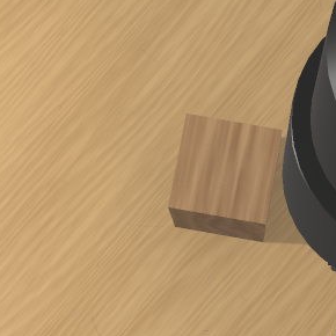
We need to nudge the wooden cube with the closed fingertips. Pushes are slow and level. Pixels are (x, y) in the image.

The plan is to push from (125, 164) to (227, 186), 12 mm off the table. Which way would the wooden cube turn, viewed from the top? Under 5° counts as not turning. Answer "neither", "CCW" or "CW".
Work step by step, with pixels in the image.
In the image, it goes mostly right.
The center of mass is at (226, 180). Projected to the push's height, it's at (226, 185).
The push's line passes through the center of mass.
Pushing right, through the center of mass, slides it with almost no turn.
Answer: neither
